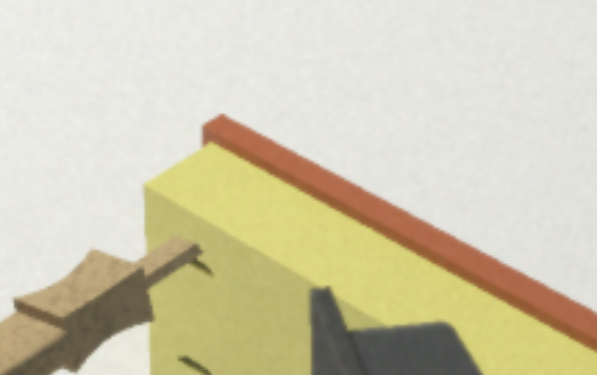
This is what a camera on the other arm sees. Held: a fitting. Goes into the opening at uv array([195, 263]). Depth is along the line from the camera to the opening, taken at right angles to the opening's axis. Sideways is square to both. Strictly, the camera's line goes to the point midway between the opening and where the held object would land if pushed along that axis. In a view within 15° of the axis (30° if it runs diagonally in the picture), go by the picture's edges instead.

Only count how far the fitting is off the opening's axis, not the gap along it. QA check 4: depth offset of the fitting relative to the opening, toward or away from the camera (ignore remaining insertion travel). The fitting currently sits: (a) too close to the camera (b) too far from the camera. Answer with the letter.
a
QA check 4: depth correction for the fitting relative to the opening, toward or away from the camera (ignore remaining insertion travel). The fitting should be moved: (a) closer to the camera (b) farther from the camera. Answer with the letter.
b
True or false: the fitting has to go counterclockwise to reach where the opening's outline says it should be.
False.
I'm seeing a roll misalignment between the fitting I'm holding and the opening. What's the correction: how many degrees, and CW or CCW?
14° CW
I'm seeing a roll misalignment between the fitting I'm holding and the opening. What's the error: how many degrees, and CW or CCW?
14° CCW
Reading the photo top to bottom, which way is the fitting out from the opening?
Toward the top
